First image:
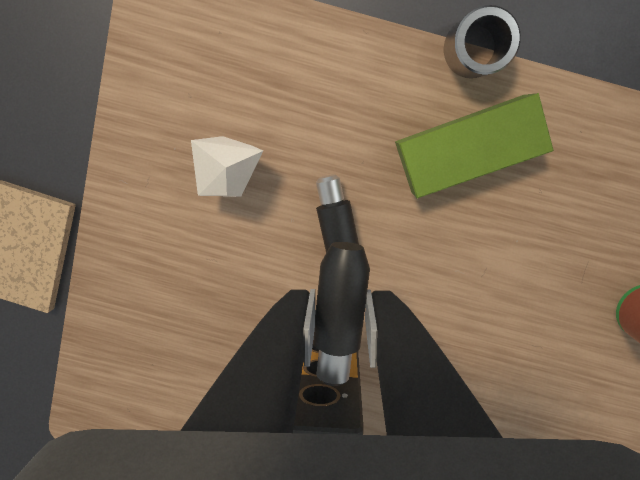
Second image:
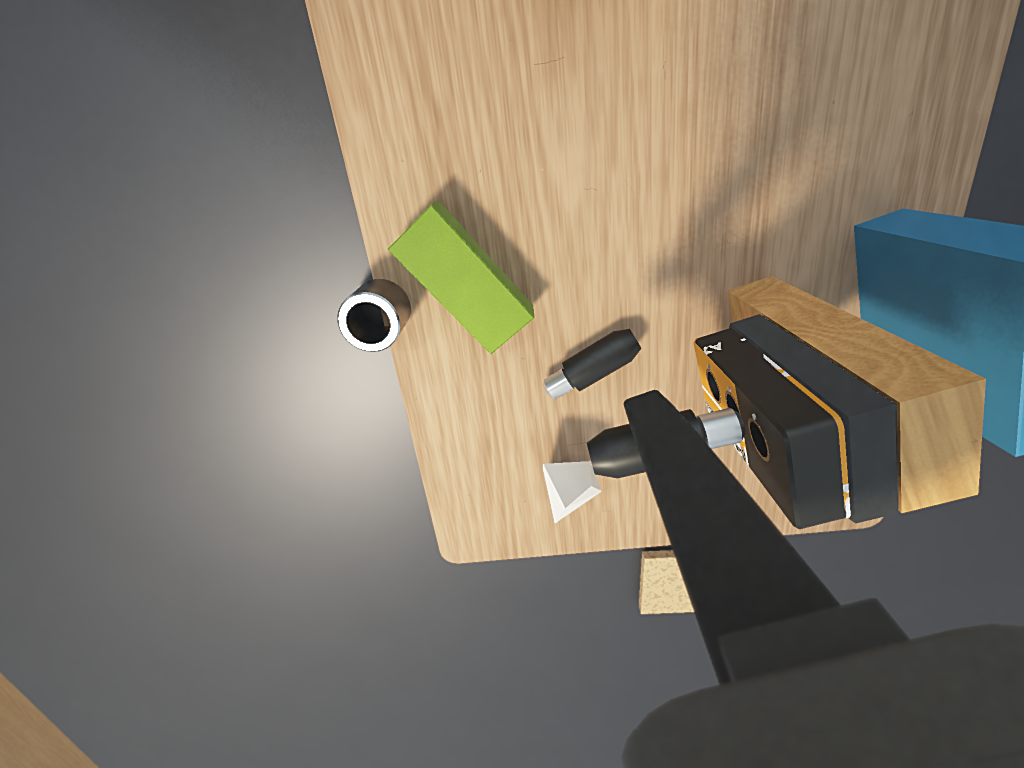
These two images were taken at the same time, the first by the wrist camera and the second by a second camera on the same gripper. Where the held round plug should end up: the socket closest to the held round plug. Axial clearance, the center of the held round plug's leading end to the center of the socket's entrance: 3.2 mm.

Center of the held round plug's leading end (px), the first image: (332, 380)
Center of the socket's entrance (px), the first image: (319, 394)
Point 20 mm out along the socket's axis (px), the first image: (321, 341)
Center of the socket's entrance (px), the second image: (758, 439)
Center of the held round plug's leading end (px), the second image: (740, 423)
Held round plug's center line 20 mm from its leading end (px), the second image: (678, 438)
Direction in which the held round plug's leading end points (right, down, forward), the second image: [0.96, -0.25, -0.13]
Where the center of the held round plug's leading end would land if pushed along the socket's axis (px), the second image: (750, 420)
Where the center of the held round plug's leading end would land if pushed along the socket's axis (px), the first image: (331, 388)
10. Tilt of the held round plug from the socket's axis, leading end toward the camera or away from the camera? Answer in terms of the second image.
Away
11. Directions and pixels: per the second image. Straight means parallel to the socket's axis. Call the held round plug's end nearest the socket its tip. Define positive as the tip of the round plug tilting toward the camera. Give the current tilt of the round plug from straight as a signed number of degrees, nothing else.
-2
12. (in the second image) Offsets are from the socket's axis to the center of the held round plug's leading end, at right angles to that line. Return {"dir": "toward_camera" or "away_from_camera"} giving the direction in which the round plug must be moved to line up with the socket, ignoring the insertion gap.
{"dir": "toward_camera"}
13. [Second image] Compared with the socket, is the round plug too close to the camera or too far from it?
Too far
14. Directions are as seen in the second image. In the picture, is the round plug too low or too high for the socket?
It's too high in the picture.
